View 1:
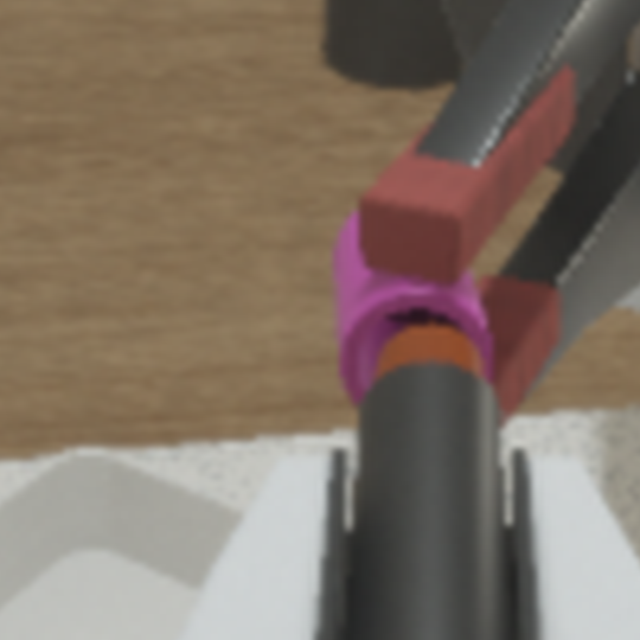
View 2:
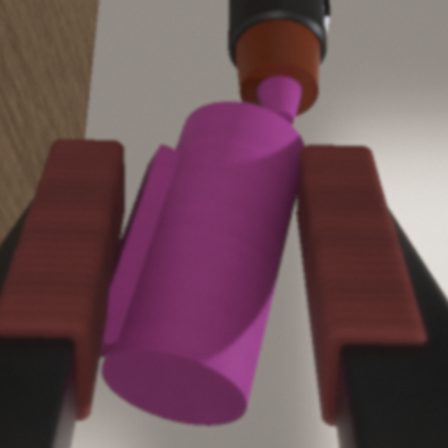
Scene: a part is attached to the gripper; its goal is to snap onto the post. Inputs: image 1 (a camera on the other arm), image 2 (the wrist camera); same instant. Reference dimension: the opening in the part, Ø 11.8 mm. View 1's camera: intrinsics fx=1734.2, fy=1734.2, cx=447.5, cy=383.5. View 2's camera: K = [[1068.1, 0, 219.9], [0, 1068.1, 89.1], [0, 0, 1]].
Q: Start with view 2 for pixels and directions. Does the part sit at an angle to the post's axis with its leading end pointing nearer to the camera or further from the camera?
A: Nearer
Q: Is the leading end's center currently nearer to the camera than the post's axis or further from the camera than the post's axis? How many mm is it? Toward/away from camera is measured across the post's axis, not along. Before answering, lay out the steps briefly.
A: View 2: leading end at [244, 142], post at [280, 120]
View 1: leading end at [416, 363], post at [430, 340]
Let g be the gap along the axis, d the offset away from view 2's camera, and s the offset to the right in view 2
s ≈ -4.5 mm
In view 2 it looks 2.4 mm out along the axis: 0.72 g + 0.69 d + 0.02 s = 2.4
In view 1 it looks -1.3 mm across the axis (right is positive): -1.0 d + 0.06 s = -1.3
Solving: g = 2.5 mm, d = 1.0 mm
Answer: 1.0 mm further
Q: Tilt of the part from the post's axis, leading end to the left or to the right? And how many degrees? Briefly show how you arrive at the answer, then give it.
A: Leading end at [244, 142]
30 mm back along its center line: [181, 360]
If it were straight, that would be at [245, 357]
The difference has a component of 64.7 px to the left
At about 9.64 px/mm, that's 64.7 / 9.64 = 6.7 mm
Its rear end leans asin(6.7 / 30) = 13° that way, so its leading end points to the right
Answer: 13° right
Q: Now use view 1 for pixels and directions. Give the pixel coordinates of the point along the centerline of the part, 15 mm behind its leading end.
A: [408, 312]
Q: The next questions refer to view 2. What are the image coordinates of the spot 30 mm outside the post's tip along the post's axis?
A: [288, 330]
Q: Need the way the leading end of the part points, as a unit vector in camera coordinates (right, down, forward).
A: [0.23, -0.73, 0.64]
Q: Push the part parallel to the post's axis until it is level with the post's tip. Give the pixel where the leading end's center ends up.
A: [244, 127]
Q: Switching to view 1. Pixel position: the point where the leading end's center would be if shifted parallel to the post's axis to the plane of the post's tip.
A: [416, 377]
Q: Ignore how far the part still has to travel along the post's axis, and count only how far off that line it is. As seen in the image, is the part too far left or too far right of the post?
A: Too far left
